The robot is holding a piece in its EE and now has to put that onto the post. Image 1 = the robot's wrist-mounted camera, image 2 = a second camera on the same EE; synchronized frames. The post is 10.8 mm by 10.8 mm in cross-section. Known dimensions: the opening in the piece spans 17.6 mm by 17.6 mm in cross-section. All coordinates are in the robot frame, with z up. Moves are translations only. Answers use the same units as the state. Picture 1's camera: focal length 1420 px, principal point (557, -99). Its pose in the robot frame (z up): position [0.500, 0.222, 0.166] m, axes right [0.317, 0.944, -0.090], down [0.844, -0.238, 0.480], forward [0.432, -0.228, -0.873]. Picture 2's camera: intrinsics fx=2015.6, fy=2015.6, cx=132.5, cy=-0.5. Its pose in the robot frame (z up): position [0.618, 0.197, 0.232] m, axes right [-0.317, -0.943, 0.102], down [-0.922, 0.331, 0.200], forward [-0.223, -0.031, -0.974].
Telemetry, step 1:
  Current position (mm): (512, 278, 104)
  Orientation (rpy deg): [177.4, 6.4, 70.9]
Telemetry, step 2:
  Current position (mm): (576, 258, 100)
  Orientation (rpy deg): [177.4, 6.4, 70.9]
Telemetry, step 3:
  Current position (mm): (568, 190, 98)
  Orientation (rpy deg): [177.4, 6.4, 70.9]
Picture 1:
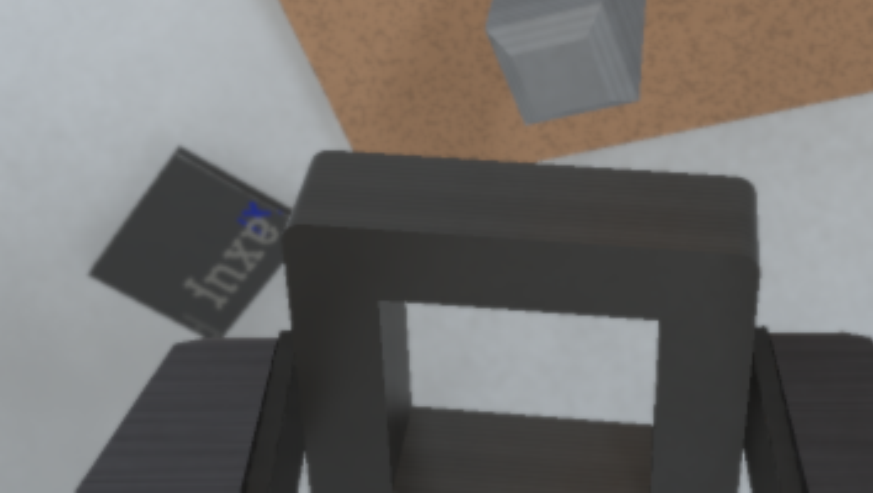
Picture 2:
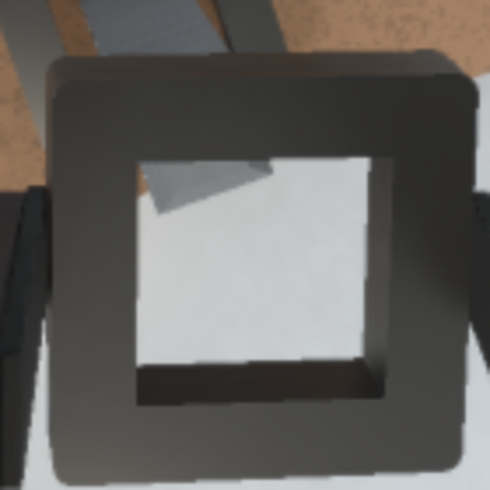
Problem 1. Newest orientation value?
[177.4, 6.4, 70.9]

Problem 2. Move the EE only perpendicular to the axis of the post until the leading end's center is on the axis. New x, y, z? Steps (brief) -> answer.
Now at (568, 190, 98)
Move by (-1, 0, 0)
x: 568 - 1 = 567
y: 190 + 0 = 190
z: 98 + 0 = 98
Answer: (567, 190, 98)
